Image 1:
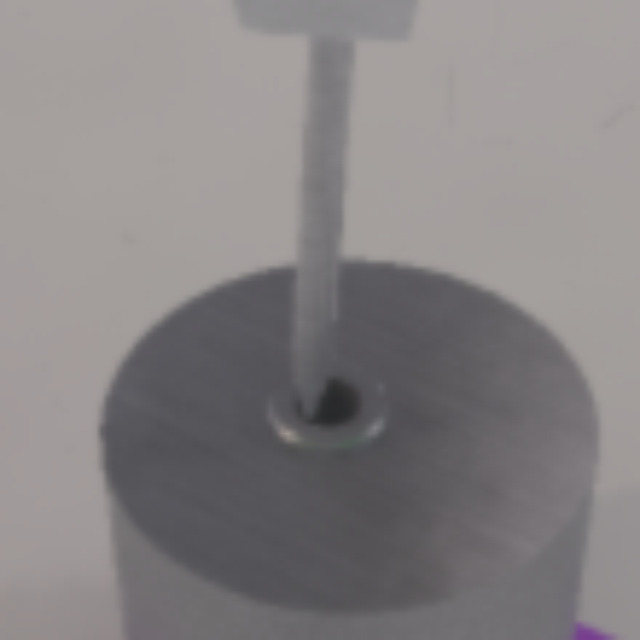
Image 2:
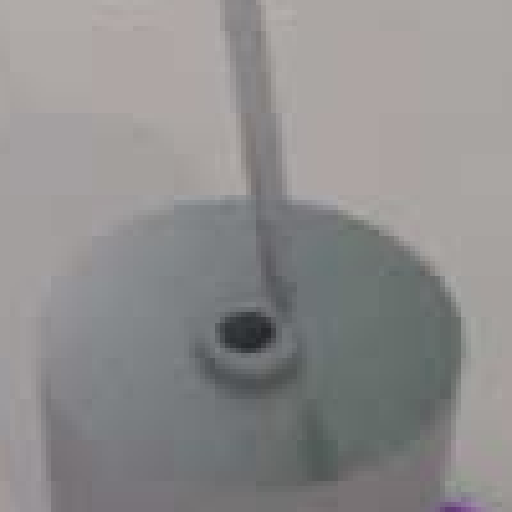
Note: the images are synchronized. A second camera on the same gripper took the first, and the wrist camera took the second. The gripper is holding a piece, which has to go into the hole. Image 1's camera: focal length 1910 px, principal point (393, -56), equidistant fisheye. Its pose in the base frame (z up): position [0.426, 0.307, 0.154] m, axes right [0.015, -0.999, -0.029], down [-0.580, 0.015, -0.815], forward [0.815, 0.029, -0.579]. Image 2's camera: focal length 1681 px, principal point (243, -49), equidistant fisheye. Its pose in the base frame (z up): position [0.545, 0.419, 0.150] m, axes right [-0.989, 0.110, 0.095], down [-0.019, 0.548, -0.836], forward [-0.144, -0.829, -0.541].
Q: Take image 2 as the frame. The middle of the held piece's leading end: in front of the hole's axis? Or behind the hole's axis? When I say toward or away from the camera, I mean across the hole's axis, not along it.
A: In front
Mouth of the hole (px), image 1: (327, 402)
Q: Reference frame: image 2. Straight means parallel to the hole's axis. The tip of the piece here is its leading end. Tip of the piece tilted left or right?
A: Right
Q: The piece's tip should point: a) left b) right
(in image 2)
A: a
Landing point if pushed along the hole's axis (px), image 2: (287, 339)
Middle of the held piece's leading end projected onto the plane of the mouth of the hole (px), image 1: (308, 432)
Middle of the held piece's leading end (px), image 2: (288, 325)
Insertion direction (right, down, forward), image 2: [-0.01, 0.86, 0.51]
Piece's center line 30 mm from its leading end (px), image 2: (245, 36)
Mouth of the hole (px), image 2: (247, 332)
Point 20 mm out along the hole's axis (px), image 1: (327, 200)
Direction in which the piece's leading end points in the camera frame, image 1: [-0.07, 0.91, 0.40]
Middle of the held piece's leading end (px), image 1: (308, 417)
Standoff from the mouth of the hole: 1.7 mm
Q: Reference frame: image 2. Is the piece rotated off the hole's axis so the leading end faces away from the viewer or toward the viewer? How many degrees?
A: Toward, 2°
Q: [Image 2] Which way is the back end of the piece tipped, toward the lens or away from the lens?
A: Away from the lens
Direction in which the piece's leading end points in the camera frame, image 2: [0.12, 0.87, 0.48]
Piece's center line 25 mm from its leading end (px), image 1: (326, 127)
